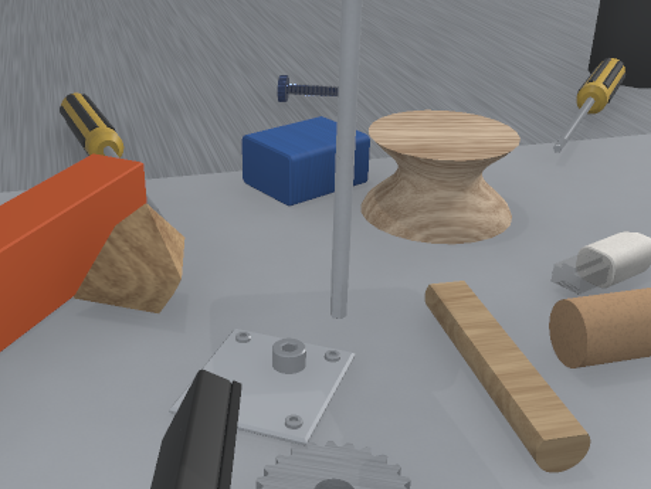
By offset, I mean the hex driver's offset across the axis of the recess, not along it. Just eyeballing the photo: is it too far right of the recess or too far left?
It's too far right.

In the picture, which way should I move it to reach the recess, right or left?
left

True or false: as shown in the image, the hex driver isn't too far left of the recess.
True

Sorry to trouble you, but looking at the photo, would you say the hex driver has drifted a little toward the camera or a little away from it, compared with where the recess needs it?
toward

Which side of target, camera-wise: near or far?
Near.
